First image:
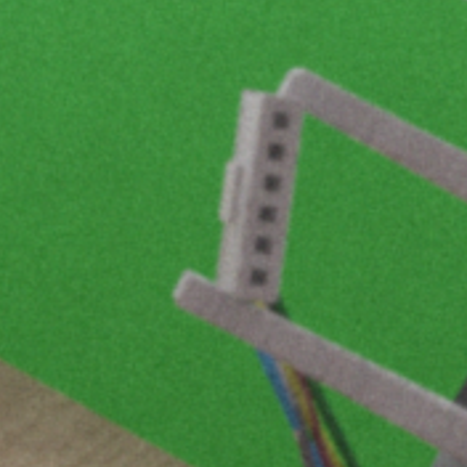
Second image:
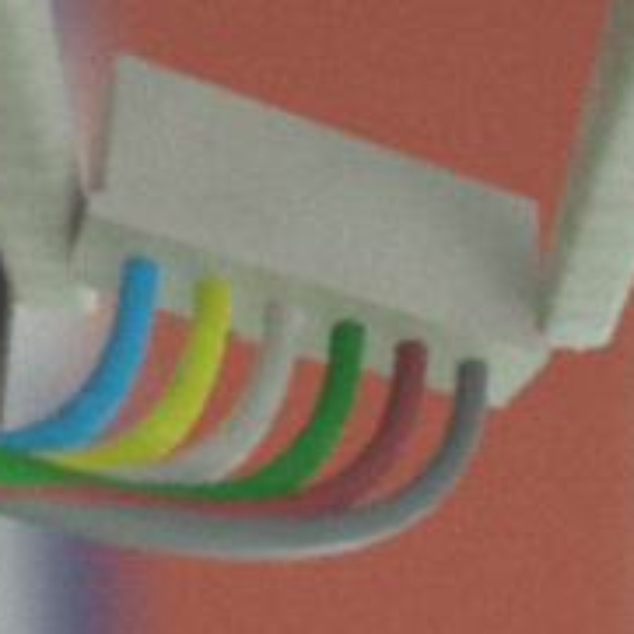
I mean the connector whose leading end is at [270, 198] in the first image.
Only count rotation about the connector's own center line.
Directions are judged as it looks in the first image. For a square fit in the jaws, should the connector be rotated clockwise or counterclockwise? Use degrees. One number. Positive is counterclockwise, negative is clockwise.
-20

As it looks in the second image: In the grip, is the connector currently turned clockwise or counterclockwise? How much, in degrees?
clockwise, 20°

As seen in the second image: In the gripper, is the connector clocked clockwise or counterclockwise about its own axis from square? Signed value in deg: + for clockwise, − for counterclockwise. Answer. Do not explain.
+20

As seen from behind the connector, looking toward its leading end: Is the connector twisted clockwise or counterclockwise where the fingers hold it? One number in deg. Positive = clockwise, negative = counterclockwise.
+20
